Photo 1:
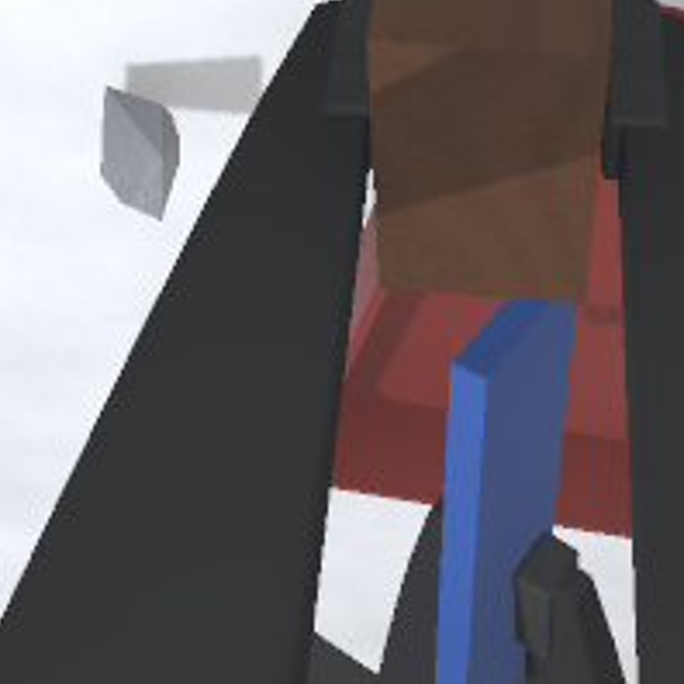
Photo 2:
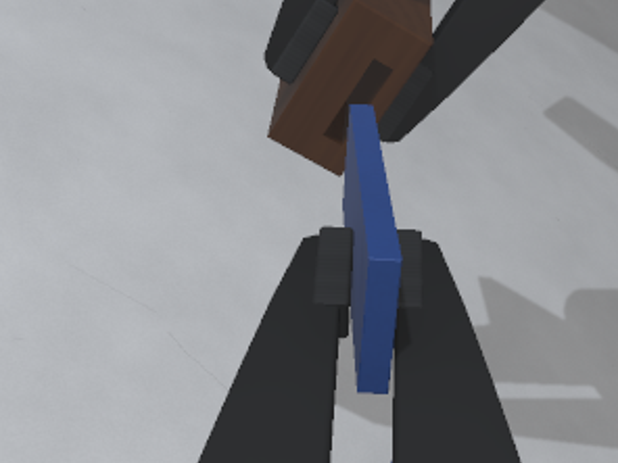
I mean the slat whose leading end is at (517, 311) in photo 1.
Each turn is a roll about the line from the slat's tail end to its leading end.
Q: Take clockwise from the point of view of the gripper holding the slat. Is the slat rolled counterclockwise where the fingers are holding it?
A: no

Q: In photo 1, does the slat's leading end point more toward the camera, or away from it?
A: toward
